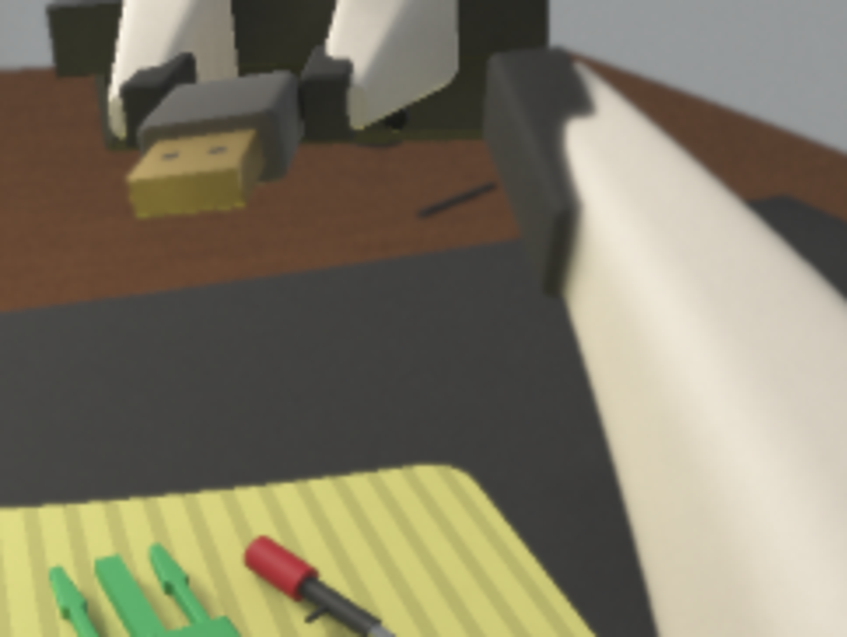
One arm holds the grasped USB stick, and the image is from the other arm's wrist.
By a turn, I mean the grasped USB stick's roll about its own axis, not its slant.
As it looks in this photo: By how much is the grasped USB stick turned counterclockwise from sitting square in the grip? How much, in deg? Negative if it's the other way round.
5
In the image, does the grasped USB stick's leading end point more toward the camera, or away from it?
Toward
